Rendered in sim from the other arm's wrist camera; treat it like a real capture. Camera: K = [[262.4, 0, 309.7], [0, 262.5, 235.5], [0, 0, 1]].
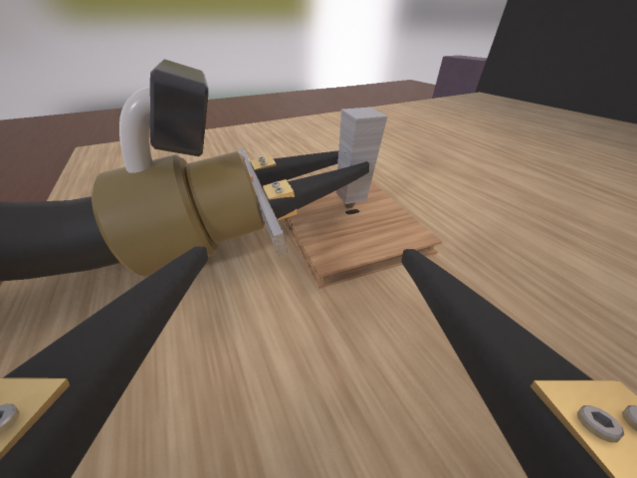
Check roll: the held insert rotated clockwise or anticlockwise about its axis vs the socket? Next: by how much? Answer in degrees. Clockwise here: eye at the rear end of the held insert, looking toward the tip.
Hard to tell from this view: somewhere between 29 degrees clockwise and 4 degrees anticlockwise. I'd look again from closer, or from another side.

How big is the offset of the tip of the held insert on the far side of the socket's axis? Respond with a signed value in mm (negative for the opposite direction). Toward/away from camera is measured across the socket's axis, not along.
6.2

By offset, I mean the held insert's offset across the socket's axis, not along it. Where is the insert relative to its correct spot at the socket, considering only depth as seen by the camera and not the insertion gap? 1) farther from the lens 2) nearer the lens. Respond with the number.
1

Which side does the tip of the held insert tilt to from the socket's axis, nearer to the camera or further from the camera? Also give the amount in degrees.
1 degree further

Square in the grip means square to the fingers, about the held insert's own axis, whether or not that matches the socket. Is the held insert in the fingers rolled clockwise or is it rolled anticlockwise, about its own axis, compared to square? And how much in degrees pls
Unclear from this view: somewhere between 29 degrees clockwise and 4 degrees anticlockwise. A closer look or another angle would help.

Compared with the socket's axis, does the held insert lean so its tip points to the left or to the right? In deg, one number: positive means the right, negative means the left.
-2

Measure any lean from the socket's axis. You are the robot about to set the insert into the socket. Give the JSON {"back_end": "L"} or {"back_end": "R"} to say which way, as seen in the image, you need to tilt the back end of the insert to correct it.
{"back_end": "L"}
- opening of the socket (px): (352, 211)
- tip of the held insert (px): (349, 207)
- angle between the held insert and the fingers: 98 degrees
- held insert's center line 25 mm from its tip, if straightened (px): (352, 182)
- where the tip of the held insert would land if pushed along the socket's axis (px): (349, 207)
